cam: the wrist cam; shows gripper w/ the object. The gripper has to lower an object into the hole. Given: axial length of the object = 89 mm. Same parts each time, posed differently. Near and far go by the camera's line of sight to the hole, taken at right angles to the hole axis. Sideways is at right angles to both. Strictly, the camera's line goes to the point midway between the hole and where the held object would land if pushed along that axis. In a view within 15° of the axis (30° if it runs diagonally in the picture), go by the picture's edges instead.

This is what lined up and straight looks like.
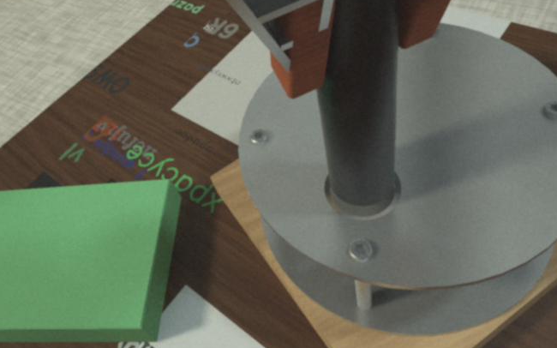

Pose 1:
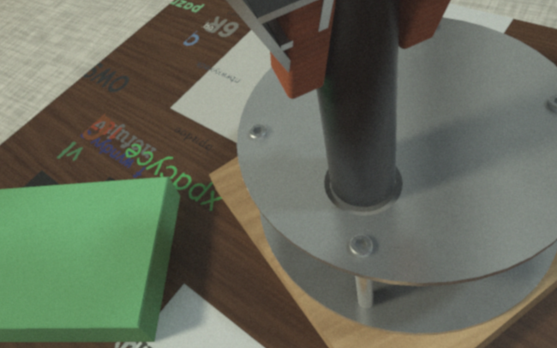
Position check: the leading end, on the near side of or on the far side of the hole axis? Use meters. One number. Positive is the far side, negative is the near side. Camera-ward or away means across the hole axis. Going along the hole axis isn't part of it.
0.0001

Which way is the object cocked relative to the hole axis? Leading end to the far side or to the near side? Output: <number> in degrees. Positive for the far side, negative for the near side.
0
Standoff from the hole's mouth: 0.0012 m

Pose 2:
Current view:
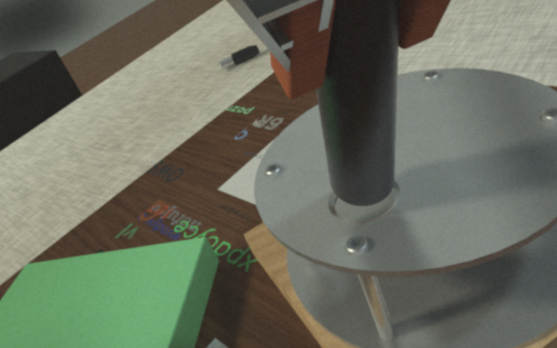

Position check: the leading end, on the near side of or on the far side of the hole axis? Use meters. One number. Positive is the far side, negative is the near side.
-0.0041

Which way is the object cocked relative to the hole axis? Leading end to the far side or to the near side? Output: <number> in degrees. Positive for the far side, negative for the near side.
20
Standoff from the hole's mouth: 0.0103 m

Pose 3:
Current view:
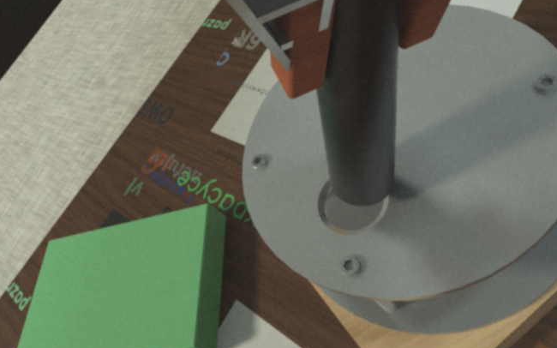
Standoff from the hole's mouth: 0.0072 m

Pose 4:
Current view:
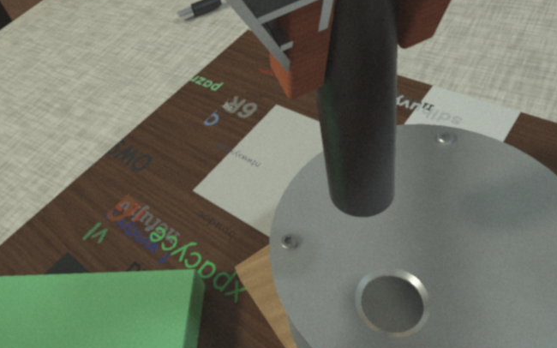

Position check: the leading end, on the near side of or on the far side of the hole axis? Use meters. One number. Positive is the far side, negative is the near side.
0.0163

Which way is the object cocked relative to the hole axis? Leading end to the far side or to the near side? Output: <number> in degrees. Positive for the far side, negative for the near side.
0
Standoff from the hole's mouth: 0.0374 m

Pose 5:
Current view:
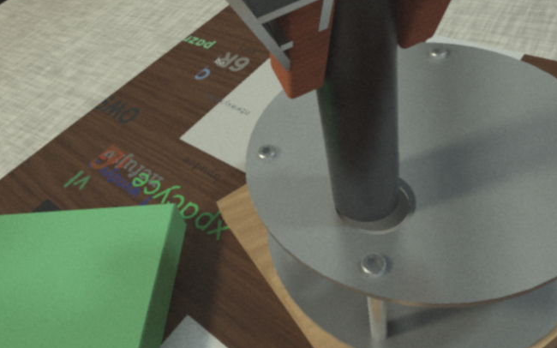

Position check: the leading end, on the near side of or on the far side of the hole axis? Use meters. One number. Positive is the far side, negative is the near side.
0.0008

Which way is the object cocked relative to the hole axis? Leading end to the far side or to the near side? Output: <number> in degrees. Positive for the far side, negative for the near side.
0
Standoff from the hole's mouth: 0.0018 m

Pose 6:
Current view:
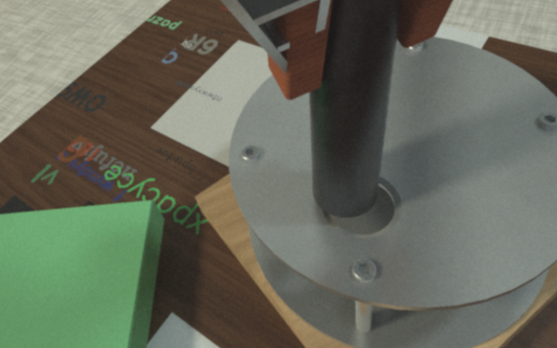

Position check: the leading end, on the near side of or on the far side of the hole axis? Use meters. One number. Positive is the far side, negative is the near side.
0.0024

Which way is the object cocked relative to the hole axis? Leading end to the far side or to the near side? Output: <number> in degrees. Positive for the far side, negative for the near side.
-3
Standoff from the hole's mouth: 0.0031 m

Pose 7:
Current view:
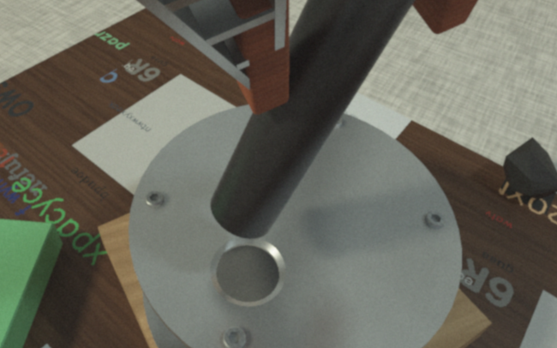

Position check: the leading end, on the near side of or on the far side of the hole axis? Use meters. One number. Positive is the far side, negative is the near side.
0.0064

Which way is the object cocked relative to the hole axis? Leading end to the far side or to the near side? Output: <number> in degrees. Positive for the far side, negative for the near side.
-7
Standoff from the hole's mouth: 0.0214 m
